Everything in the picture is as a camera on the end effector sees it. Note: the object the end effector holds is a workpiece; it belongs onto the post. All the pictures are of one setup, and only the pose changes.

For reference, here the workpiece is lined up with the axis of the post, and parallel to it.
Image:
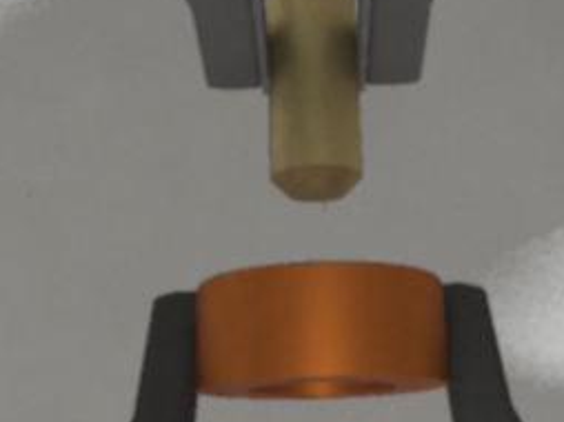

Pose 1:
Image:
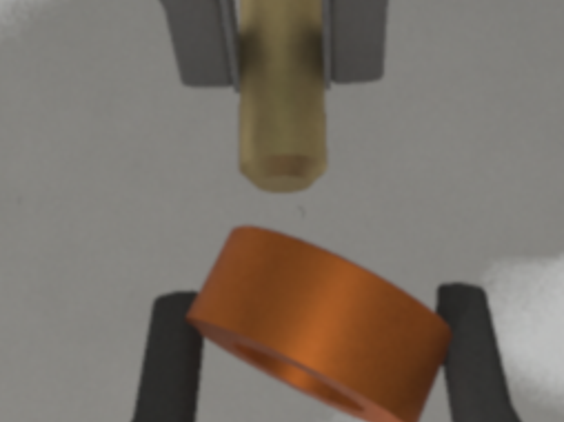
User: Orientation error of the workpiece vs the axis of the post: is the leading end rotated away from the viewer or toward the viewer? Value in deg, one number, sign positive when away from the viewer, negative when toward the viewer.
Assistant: -1
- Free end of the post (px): (283, 184)
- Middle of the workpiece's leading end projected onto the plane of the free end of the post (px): (336, 167)
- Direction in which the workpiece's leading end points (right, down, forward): [0.43, -0.82, 0.39]

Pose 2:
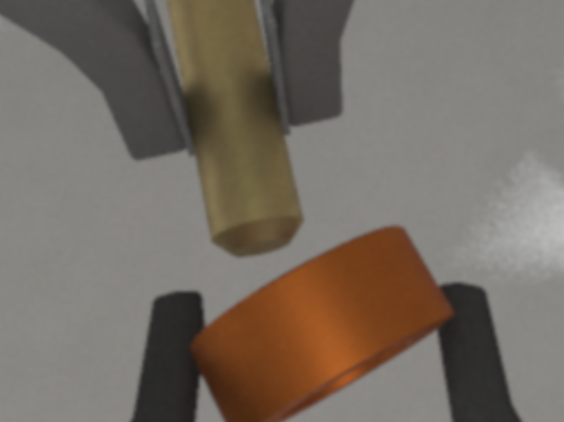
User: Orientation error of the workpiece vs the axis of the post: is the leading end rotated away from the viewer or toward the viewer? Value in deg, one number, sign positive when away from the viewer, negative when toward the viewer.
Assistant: -1
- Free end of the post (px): (261, 248)
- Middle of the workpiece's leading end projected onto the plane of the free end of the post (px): (287, 239)
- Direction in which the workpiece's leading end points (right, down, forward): [-0.48, -0.81, 0.34]

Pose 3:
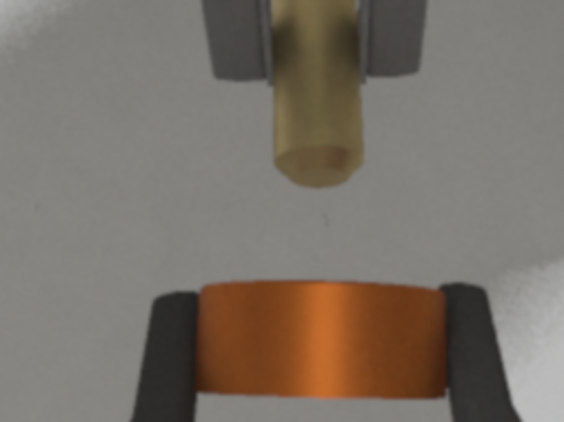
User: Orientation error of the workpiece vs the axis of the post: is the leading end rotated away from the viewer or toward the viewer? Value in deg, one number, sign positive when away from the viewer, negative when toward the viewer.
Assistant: -10
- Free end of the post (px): (319, 178)
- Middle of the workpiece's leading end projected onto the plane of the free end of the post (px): (318, 173)
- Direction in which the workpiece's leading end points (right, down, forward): [0.02, -0.95, 0.31]

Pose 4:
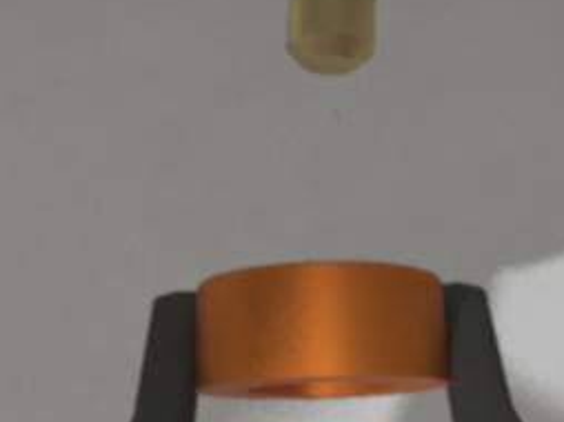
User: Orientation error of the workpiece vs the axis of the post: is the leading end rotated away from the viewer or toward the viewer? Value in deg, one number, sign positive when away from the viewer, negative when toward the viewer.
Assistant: 0
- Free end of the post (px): (329, 65)
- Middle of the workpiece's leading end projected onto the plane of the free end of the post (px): (329, 64)
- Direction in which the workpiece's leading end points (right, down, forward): [-0.03, -0.91, 0.40]

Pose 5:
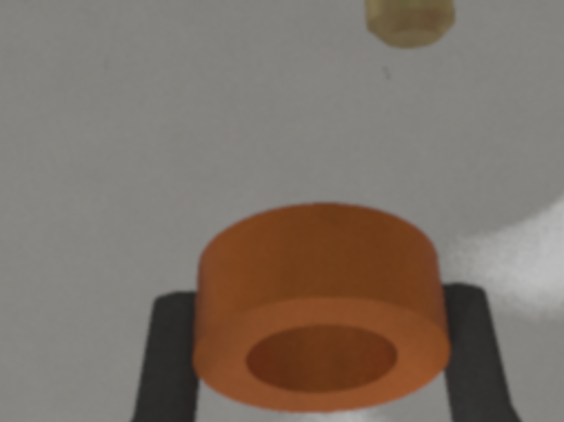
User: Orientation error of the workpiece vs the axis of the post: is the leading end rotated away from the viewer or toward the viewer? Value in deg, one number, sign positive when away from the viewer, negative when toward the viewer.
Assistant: +23
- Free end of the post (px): (411, 39)
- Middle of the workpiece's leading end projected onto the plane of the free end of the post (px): (309, 44)
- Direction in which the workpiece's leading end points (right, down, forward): [-0.04, -0.73, 0.68]

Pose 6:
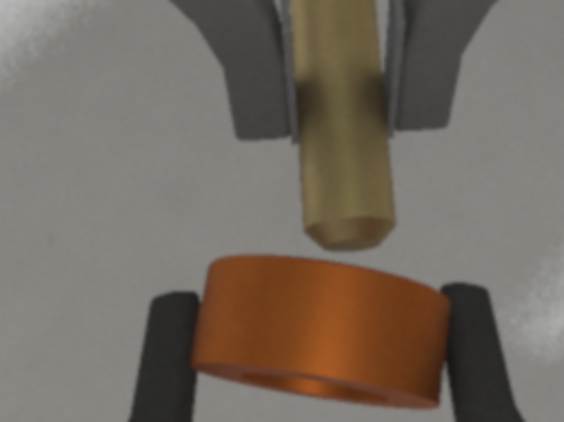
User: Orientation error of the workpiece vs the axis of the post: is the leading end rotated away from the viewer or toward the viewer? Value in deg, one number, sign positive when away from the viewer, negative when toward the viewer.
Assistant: 0
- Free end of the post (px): (351, 245)
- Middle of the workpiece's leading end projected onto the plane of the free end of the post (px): (326, 242)
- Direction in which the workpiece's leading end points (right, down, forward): [0.15, -0.90, 0.40]

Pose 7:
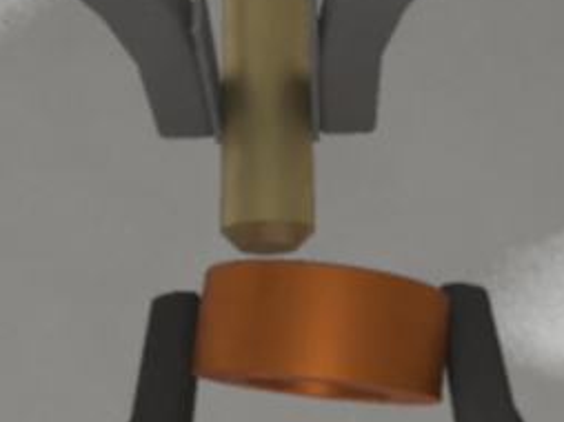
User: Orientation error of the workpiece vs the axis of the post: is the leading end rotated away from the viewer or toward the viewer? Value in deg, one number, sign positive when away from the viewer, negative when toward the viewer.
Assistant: -1
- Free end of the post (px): (268, 248)
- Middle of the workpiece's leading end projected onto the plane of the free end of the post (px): (325, 246)
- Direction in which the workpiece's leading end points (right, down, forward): [0.11, -0.91, 0.39]
